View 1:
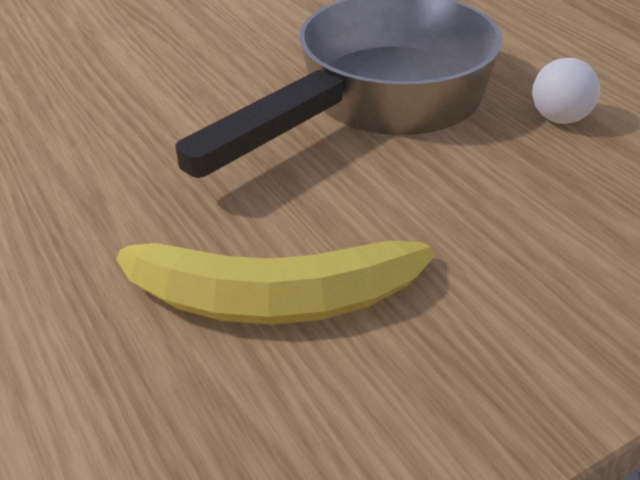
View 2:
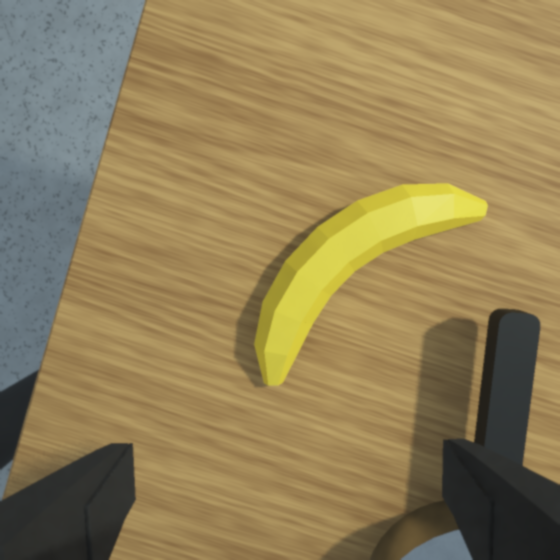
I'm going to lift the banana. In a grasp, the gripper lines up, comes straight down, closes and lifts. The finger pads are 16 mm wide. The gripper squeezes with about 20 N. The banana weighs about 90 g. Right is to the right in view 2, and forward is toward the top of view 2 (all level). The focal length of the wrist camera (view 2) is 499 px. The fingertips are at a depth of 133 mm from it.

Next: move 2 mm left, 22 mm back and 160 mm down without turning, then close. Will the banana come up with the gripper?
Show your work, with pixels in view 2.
Open fingertips: (212, 375) and (351, 373)
Their height above the table: 12 mm
Way in: clear.
The fingers overlap it by 7 mm from their tips.
They meet a corner or a slope.
That's too steep for friction to hold.
Answer: No
